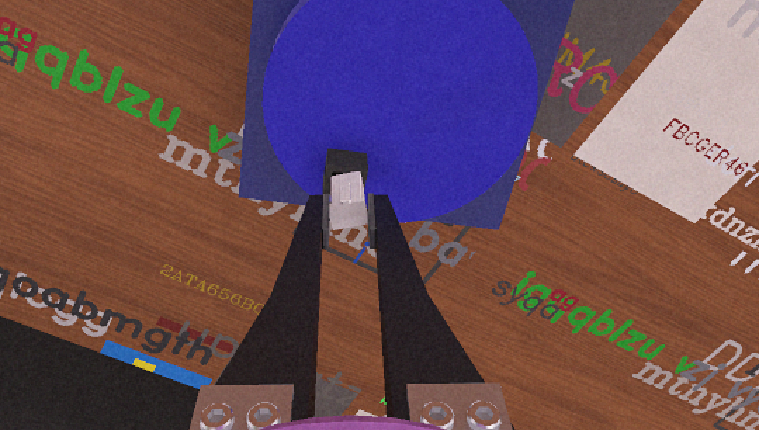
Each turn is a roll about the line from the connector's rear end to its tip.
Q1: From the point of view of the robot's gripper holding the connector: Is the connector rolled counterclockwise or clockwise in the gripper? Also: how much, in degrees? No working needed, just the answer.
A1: 11° counterclockwise
